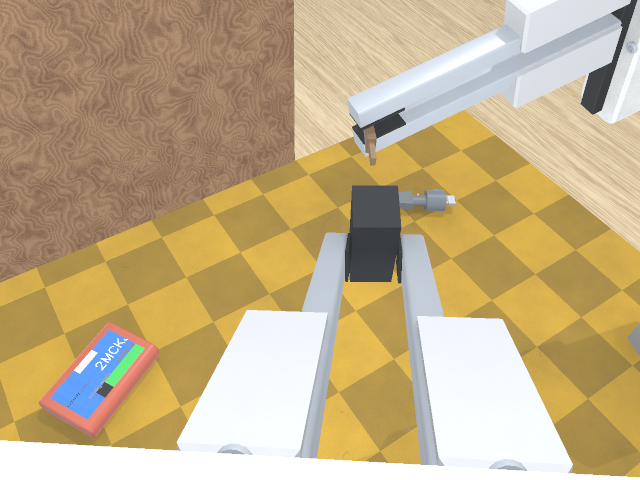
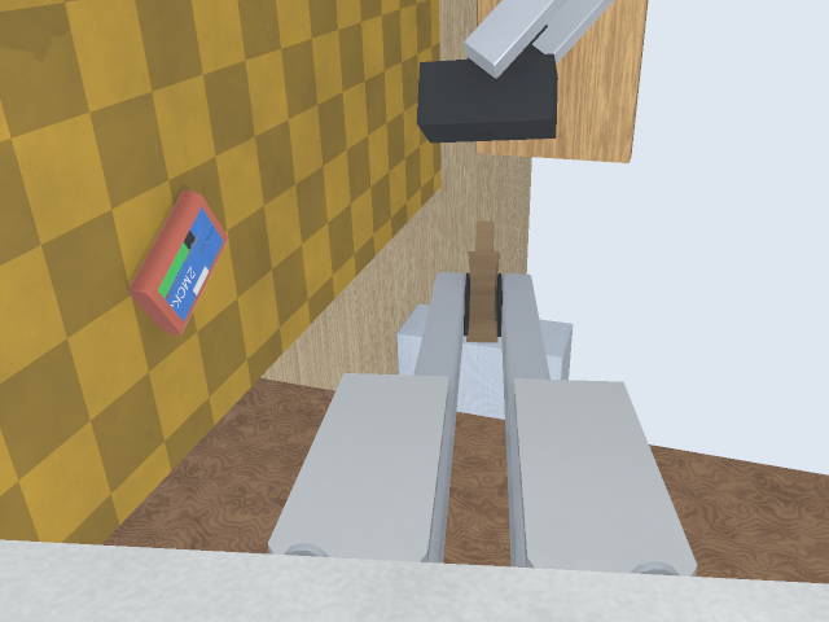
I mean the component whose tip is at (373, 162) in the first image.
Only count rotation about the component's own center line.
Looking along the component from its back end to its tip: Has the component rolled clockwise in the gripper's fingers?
No
